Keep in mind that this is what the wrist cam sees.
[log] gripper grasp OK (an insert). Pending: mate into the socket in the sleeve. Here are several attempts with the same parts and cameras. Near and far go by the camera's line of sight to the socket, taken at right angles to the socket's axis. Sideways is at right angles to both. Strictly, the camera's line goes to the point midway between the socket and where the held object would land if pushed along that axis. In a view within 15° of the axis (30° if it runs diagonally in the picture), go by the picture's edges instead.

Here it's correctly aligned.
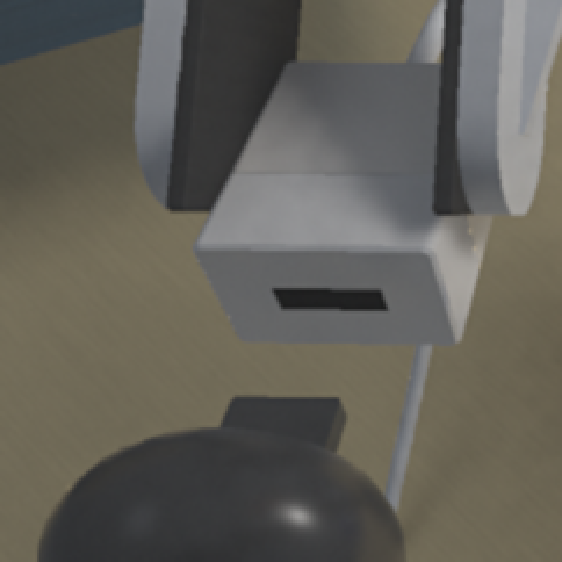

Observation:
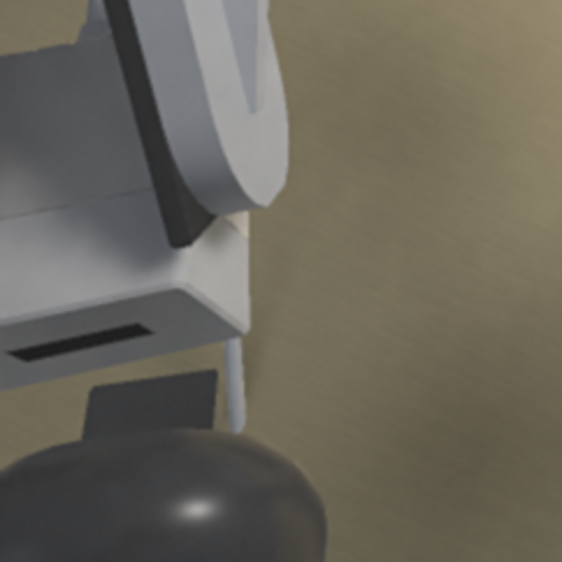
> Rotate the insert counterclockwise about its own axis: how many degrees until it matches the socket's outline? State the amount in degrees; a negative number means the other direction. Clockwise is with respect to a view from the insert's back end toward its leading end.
8
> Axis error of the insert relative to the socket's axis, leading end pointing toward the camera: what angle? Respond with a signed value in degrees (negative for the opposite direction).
-6
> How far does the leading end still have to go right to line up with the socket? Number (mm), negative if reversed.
-5.9
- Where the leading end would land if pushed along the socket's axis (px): [161, 324]

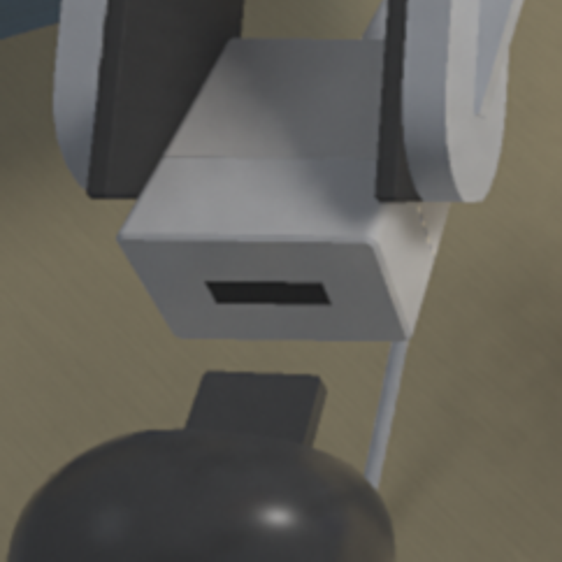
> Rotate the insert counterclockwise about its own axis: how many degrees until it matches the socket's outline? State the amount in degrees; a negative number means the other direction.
4
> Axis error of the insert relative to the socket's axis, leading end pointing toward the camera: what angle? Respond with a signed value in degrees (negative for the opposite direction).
8
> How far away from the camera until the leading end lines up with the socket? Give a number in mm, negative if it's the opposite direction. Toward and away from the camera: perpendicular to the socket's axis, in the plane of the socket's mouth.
-0.1
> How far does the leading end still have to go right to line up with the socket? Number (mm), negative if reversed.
-2.6
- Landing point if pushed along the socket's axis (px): [297, 302]

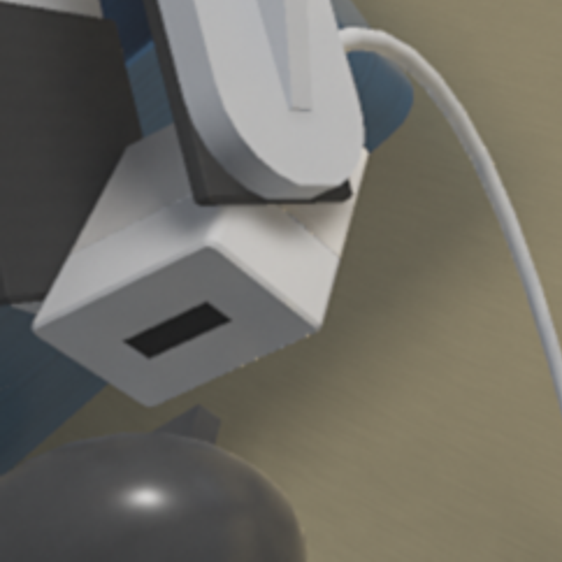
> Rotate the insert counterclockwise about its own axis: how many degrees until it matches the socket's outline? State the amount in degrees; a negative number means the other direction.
-2
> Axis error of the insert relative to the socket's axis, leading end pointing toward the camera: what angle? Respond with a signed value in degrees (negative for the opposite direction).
-5
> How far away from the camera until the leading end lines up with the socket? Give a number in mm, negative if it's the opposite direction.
-0.2
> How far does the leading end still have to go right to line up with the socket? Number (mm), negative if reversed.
-2.6
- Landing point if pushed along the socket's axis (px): [205, 338]

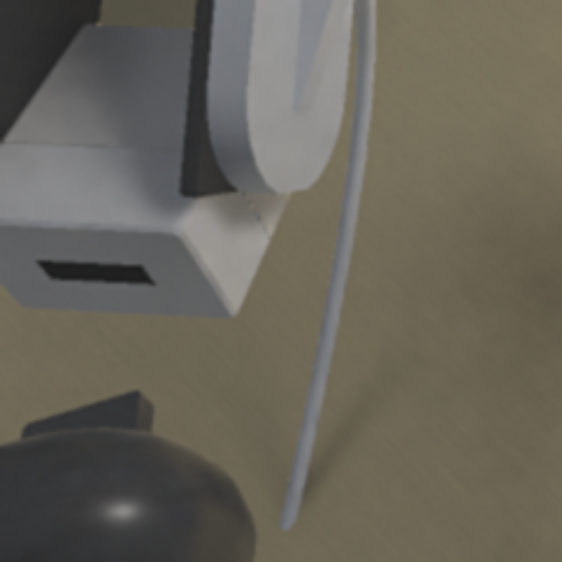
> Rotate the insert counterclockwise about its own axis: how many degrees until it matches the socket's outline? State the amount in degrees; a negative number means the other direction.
-5
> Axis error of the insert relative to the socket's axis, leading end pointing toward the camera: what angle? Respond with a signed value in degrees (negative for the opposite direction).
-14
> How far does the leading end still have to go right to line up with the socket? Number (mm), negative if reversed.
-5.3
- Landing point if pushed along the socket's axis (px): [159, 279]

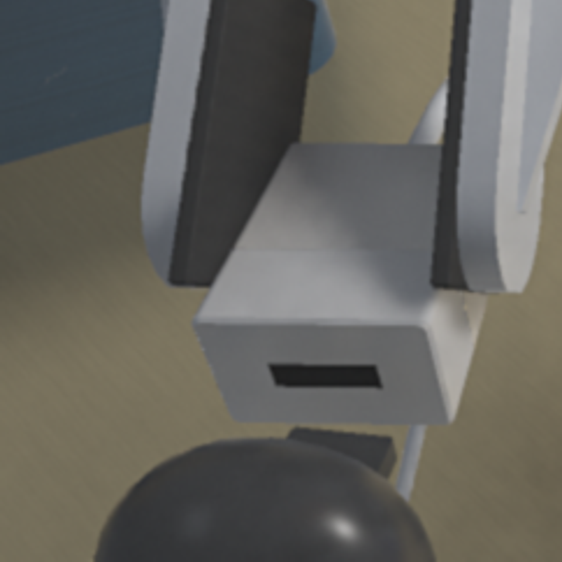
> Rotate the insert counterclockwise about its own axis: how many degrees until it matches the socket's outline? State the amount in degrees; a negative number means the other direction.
0
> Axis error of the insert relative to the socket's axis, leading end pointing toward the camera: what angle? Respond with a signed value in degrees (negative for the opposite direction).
-1
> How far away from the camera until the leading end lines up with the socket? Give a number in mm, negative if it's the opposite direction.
1.8
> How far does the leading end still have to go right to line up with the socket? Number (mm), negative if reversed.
-3.9
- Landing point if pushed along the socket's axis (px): [369, 376]

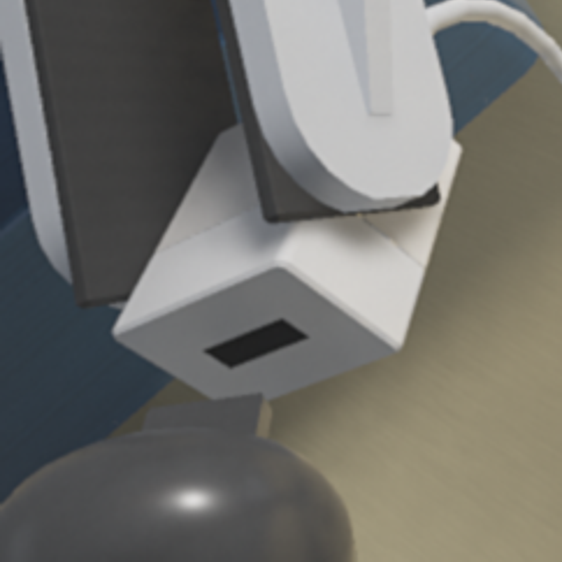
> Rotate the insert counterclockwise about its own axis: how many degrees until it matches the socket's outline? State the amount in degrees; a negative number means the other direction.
30
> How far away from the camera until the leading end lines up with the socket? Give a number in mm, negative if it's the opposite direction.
-1.0
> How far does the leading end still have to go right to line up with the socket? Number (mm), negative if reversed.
1.3
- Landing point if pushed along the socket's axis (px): [238, 345]

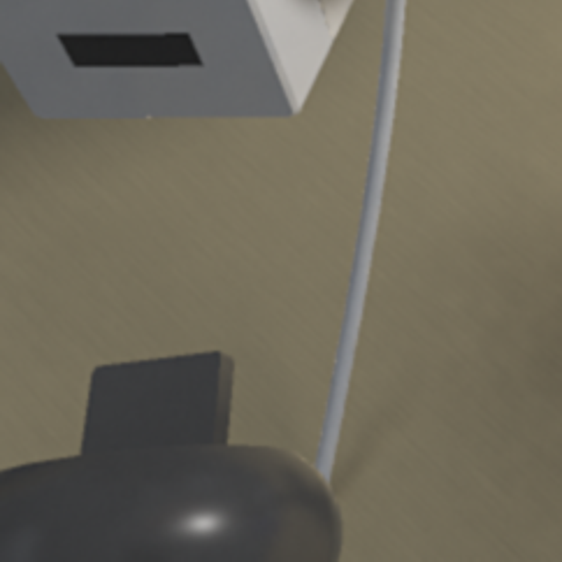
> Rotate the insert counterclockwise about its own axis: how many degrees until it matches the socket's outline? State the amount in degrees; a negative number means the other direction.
1
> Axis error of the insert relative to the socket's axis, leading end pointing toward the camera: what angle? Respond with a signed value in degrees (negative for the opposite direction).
14
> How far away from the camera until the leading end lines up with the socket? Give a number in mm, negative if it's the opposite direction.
-13.4
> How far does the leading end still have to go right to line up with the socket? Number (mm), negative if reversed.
-13.7
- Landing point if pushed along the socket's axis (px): [240, 208]
